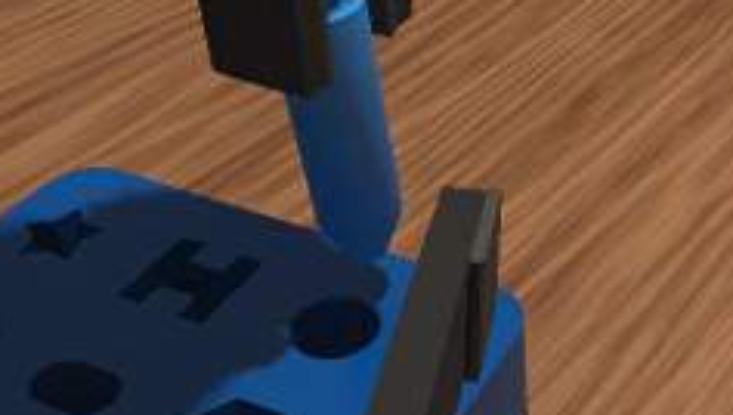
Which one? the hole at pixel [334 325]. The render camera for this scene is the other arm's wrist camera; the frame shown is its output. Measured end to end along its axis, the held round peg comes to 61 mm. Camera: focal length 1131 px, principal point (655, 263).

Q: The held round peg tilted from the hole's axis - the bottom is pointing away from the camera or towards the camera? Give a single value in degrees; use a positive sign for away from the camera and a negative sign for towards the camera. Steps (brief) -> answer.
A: Bottom at (368, 249)
30 mm back along its center line: (343, 137)
If it were straight, that would be at (350, 136)
The difference has a component of 0.7 px towards the camera
At about 2.81 px/mm, that's 0.7 / 2.81 = 0.2 mm
Its tail end leans asin(0.2 / 30) = 0° that way
So: 0

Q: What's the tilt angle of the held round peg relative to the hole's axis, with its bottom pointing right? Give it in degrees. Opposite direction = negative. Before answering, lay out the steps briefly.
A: Bottom at (368, 249)
30 mm back along its center line: (343, 137)
If it were straight, that would be at (350, 136)
The difference has a component of 6.6 px left
At about 5.1 px/mm, that's 6.6 / 5.1 = 1.3 mm
Its tail end leans asin(1.3 / 30) = 2° that way, so its bottom points right
So: 2

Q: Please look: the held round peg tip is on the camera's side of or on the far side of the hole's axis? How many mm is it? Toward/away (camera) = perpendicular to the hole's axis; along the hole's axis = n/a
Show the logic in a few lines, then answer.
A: Bottom at (368, 249), hole at (334, 325)
Gap along the axis ≈ 9.6 mm
Pushed straight in, it lands at (373, 281)
Its miss has a component of 36.8 px away from the camera
Scale that way ≈ 3.04 px/mm
Offset = 36.8 / 3.04 = 12.1 mm
So: 12.1 mm to the far side

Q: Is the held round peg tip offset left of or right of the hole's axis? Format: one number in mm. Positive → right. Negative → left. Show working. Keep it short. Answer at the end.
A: Bottom at (368, 249), hole at (334, 325)
Gap along the axis ≈ 9.6 mm
Pushed straight in, it lands at (373, 281)
Its miss has a component of 45.2 px right
Scale that way ≈ 4.7 px/mm
Offset = 45.2 / 4.7 = 9.6 mm
So: 9.6

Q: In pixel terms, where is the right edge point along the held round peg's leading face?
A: (388, 245)

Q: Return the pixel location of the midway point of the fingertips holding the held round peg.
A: (318, 48)

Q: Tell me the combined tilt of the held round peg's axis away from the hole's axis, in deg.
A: 3
